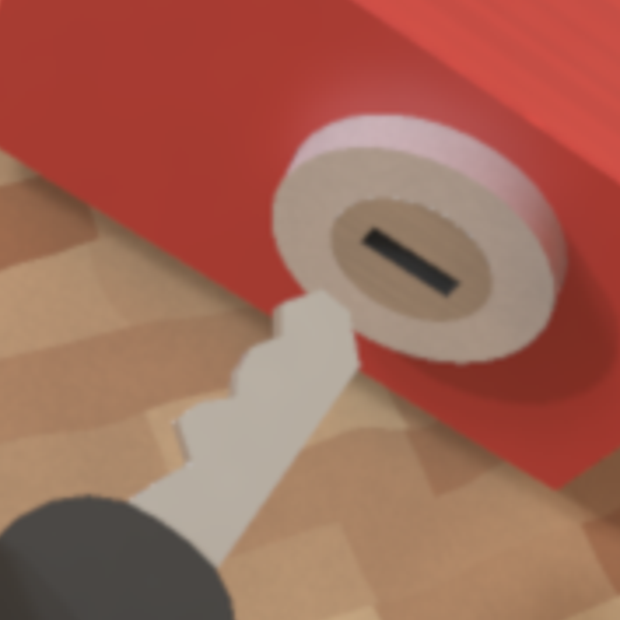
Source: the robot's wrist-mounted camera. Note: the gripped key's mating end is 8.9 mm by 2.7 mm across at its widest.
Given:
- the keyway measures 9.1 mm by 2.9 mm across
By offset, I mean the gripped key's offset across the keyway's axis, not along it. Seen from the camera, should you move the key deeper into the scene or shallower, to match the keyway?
Deeper

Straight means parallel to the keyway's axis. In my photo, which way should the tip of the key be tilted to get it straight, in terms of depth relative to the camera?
Away from the camera

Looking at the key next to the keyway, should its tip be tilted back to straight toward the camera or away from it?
Its tip should be tilted back away from the camera.

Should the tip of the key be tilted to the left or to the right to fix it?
The tip should be tilted to the left.

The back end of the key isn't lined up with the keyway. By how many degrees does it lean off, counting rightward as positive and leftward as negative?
-10°

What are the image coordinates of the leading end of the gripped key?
(330, 303)

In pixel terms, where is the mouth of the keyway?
(410, 262)

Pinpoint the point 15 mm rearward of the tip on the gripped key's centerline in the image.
(221, 456)

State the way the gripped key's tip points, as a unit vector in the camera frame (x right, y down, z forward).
[0.55, -0.82, 0.19]

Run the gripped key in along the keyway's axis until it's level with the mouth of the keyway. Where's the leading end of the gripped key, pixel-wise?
(388, 183)
